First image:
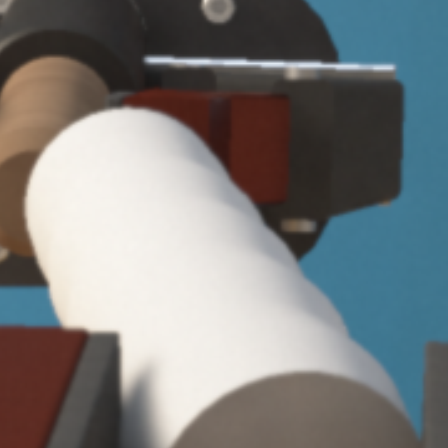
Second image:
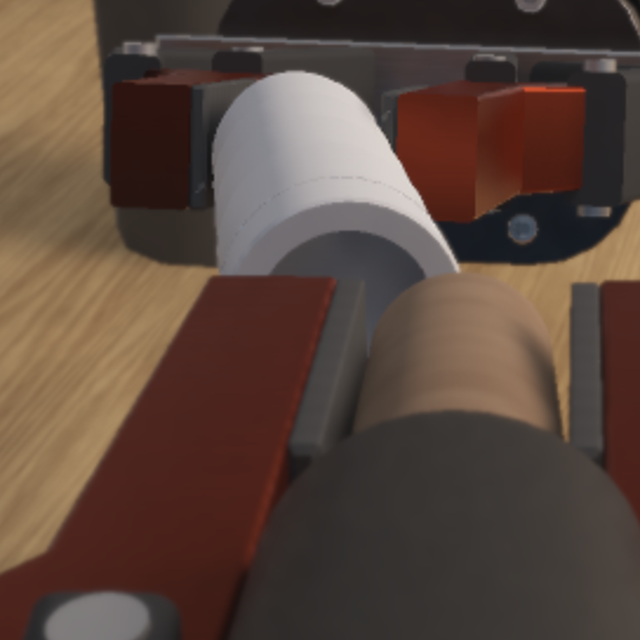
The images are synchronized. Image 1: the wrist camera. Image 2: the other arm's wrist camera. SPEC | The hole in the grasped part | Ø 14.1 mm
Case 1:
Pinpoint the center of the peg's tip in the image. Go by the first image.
(35, 197)
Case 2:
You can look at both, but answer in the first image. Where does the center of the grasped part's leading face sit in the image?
(125, 204)
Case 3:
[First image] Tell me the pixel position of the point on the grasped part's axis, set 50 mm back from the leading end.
(221, 377)
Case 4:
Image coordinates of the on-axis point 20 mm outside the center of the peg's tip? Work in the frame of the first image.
(21, 252)
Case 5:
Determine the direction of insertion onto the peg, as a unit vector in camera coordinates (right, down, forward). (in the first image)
[-0.14, -0.24, 0.96]
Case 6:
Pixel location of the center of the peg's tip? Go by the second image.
(461, 353)
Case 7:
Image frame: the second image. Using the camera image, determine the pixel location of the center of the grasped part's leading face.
(346, 317)
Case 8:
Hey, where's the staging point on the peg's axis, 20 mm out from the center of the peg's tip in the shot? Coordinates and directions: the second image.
(463, 284)
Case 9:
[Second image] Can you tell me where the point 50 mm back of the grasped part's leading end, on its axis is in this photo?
(307, 187)
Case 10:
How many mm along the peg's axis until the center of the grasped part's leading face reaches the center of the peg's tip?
6 mm
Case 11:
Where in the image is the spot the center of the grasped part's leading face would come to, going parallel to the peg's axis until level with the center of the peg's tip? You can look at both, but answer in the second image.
(340, 340)
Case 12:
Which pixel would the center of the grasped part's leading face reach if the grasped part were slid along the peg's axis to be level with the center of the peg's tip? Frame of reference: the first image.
(126, 188)
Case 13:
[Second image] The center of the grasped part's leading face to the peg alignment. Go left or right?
Right
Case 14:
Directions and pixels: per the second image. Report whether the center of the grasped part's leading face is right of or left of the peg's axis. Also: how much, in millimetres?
Left, 9 mm
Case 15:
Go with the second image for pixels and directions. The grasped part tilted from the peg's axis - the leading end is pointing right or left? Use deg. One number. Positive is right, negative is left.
9
